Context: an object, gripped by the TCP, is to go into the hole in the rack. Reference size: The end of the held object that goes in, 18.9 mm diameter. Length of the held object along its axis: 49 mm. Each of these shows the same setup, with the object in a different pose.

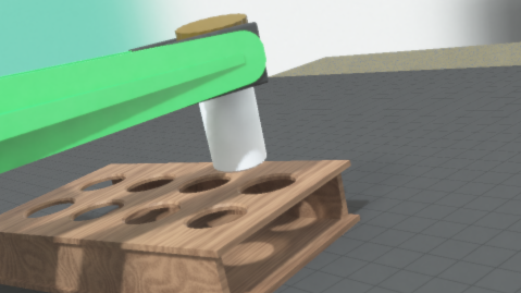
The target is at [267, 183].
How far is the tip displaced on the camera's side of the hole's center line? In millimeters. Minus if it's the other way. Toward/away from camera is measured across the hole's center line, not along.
3.3

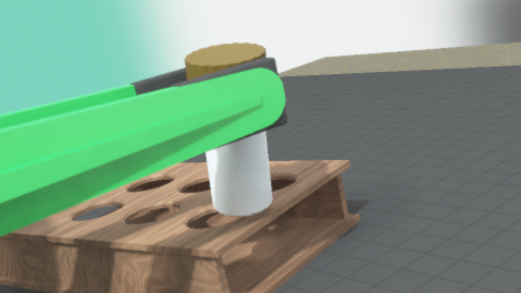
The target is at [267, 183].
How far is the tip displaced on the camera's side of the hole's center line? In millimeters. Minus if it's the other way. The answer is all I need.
27.4

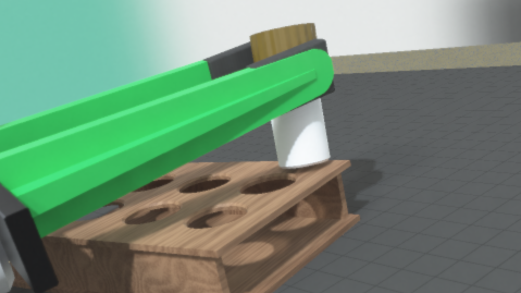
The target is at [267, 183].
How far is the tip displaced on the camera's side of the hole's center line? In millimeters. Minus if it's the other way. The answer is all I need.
-9.6

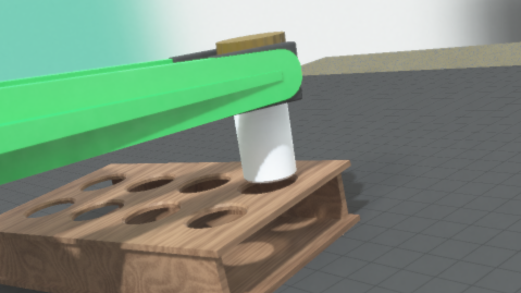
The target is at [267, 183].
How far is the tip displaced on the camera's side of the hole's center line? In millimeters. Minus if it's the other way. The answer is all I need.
-0.8

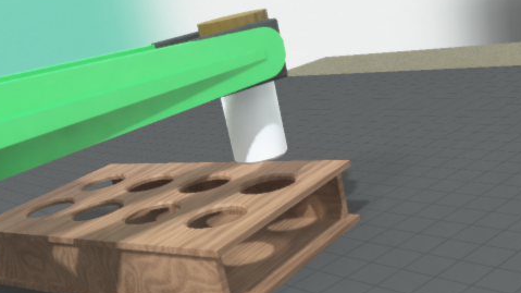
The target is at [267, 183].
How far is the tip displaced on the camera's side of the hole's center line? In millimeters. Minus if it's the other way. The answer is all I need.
0.0

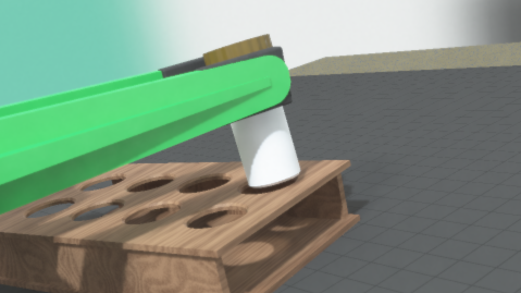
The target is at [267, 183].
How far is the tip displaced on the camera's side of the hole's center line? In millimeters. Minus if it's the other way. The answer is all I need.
2.8

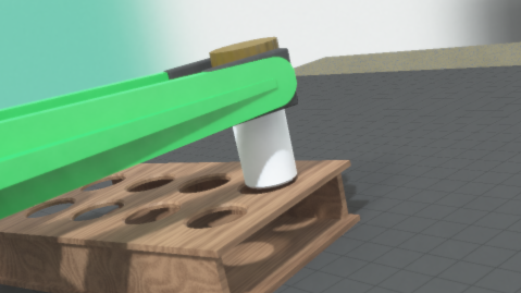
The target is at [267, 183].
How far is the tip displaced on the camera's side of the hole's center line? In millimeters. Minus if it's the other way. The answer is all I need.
-2.0

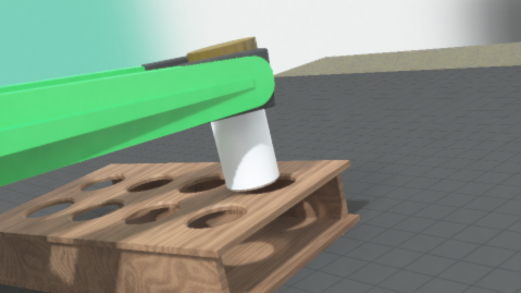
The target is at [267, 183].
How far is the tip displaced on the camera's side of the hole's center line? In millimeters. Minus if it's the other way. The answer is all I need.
3.1
